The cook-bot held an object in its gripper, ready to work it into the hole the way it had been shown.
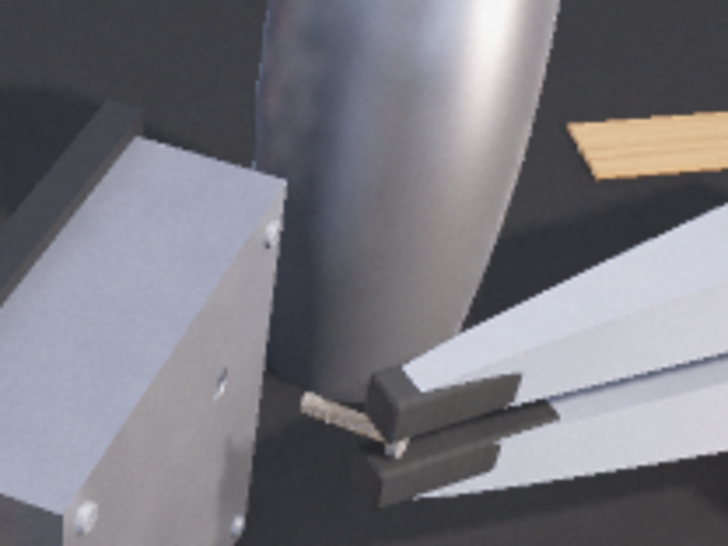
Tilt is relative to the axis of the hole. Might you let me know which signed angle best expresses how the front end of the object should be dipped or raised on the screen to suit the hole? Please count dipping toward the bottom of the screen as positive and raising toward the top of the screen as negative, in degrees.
+3°
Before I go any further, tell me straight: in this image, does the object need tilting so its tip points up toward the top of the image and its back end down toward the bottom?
No
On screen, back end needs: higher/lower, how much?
Higher, 3°
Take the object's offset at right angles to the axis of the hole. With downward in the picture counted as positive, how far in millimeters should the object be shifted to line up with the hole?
+1.4 mm
